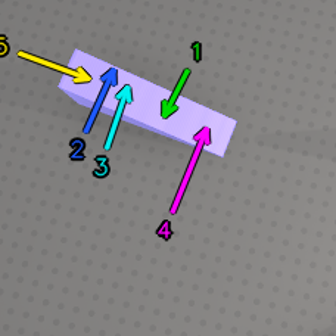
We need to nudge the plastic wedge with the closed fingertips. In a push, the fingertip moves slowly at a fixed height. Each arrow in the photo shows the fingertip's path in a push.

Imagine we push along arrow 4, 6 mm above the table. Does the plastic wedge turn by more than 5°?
Yes
